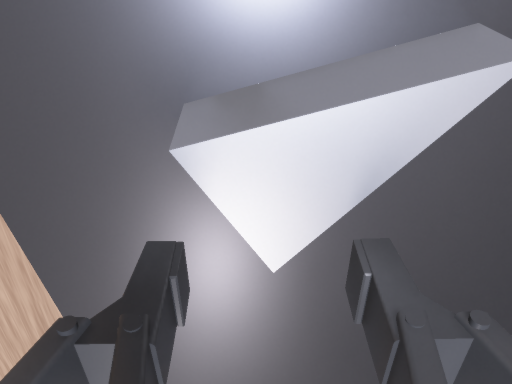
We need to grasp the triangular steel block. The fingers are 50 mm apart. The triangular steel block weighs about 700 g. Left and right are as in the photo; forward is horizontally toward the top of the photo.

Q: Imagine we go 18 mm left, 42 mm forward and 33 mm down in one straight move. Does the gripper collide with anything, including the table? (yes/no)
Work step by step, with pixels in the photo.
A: Path of the gripper's tip: (268, 265) to (210, 96)
Height above the table: 43 mm to 10 mm
After 16 mm, a finger hits the triangular steel block at (336, 220).
Answer: yes
